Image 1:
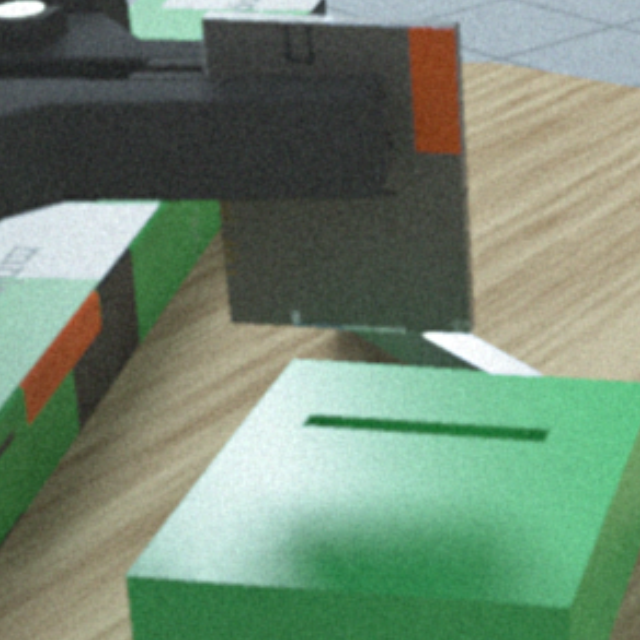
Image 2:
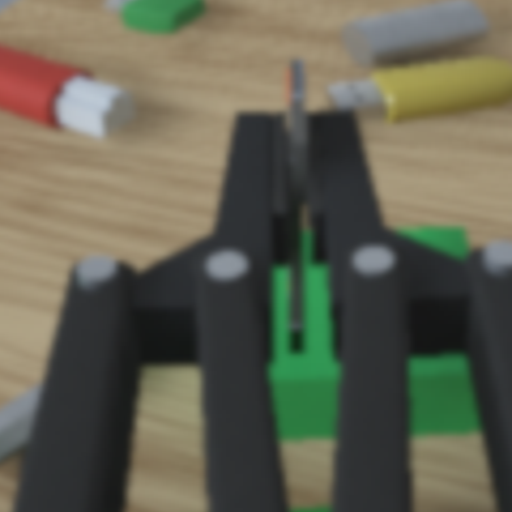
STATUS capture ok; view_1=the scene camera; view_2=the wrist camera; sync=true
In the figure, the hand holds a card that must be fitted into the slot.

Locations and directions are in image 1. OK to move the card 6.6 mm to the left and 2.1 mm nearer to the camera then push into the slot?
No. That move goes the wrong way. Tilt the card's rear end 3 degrees further from the camera, pivoting on its bottom. Move the card 6.6 mm to the right and 2.1 mm nearer to the camera. Then push it straight in.
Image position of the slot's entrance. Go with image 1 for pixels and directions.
(426, 427)
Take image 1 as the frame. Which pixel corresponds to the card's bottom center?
(353, 326)
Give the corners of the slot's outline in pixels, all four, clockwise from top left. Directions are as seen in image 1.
(309, 413), (551, 429), (544, 442), (300, 426)
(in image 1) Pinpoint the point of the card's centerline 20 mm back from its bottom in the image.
(339, 138)
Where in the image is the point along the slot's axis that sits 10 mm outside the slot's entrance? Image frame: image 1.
(421, 337)
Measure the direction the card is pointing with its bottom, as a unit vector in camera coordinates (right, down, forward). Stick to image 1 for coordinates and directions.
[-0.02, 0.93, 0.38]
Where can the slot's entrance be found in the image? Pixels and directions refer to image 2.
(296, 304)
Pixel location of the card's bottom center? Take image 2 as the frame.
(294, 278)
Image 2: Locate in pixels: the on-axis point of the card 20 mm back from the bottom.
(296, 170)
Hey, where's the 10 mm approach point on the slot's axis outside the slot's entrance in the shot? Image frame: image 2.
(294, 256)
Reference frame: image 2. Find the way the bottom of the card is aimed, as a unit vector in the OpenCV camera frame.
[-0.03, 0.88, 0.47]
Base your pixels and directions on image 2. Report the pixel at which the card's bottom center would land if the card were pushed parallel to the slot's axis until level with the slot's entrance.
(296, 331)
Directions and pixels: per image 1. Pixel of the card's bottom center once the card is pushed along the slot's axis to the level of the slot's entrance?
(358, 423)
